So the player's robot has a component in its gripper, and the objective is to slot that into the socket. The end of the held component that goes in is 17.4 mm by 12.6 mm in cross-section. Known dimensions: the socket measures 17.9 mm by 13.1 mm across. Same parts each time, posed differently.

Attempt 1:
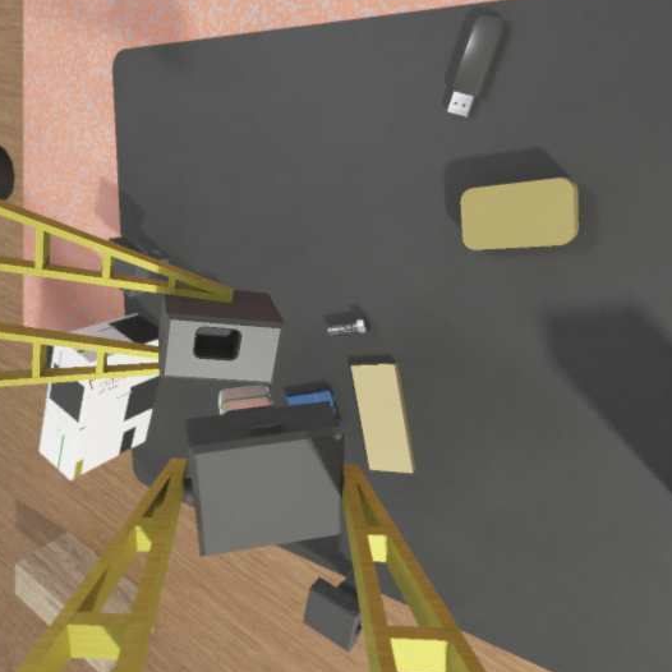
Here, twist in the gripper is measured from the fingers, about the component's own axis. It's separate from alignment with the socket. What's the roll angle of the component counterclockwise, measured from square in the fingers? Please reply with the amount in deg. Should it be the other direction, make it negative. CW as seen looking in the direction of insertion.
4

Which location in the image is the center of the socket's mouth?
[217, 343]

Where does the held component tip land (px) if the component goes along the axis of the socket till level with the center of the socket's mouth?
[228, 348]

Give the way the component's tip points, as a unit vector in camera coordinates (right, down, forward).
[-0.17, -0.37, 0.91]

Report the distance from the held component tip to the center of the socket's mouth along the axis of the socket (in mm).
44.4 mm

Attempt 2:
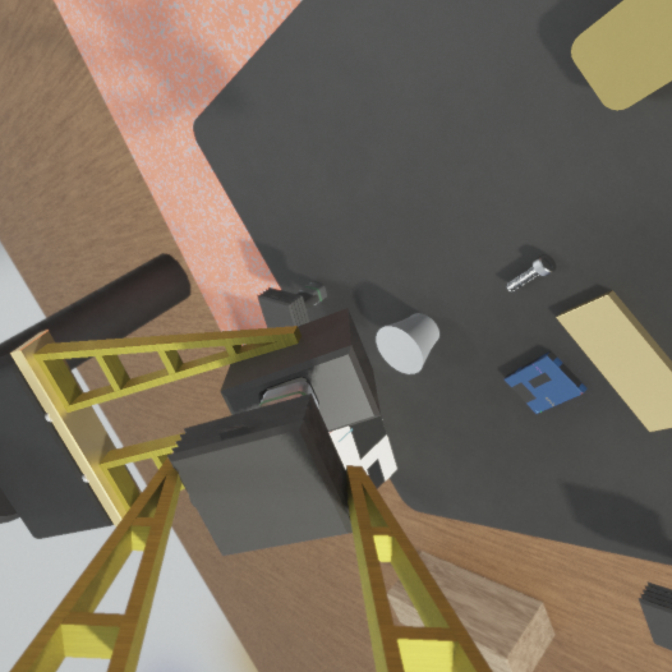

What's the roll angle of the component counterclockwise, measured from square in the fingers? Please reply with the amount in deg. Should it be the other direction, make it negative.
26

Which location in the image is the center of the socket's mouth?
[288, 400]

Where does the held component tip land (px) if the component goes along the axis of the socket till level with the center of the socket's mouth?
[292, 397]

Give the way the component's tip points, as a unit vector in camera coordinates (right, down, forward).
[0.22, -0.38, 0.90]

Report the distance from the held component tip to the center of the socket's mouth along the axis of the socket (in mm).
2.2 mm
